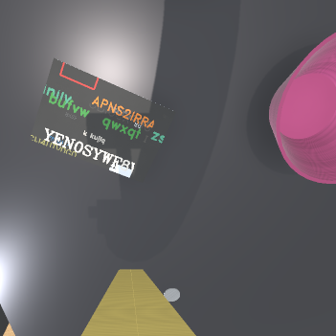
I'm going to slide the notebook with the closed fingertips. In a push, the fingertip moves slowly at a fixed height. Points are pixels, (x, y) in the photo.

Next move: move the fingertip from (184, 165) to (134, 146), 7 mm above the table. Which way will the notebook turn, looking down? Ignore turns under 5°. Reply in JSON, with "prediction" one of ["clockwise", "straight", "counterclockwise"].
{"prediction": "straight"}
